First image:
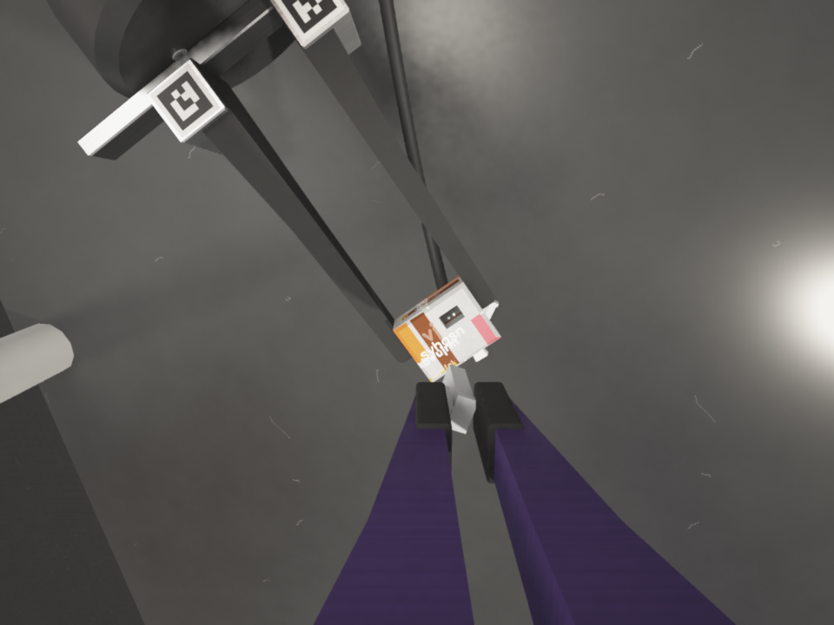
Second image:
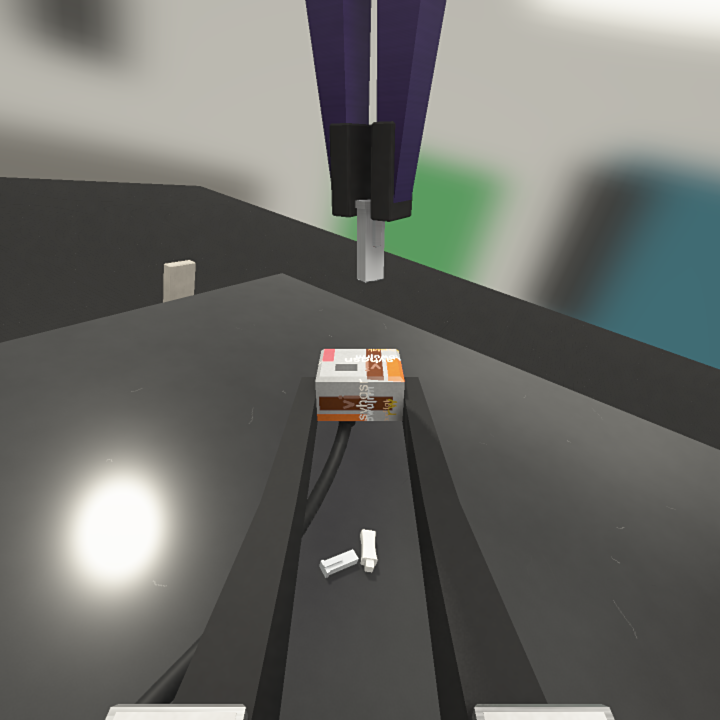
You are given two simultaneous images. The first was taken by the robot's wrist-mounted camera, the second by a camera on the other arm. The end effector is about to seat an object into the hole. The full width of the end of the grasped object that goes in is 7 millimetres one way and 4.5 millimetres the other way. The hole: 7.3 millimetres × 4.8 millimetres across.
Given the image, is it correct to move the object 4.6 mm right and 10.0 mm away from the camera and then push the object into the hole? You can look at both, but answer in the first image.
No. That move goes the wrong way. Roll the object 36° clockwise, as seen from its tail end. Move the object 4.6 mm right and 10.0 mm toward the camera. Then guide it straight in.
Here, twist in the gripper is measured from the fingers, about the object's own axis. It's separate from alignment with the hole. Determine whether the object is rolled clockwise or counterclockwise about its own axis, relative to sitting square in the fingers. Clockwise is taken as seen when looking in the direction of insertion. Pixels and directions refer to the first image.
clockwise
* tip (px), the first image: (452, 377)
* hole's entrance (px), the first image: (451, 317)
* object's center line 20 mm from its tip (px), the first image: (460, 408)
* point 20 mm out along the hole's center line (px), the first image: (457, 332)
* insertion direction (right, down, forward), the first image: [0.00, -0.21, 0.98]
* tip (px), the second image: (370, 279)
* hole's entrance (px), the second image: (346, 367)
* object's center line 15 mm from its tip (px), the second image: (370, 229)
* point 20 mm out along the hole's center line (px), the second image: (345, 309)
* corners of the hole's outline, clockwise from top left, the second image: (335, 364), (357, 364), (357, 371), (334, 371)
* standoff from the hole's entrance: 26.9 mm
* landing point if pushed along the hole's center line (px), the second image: (369, 356)
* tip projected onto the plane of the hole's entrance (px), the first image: (446, 349)
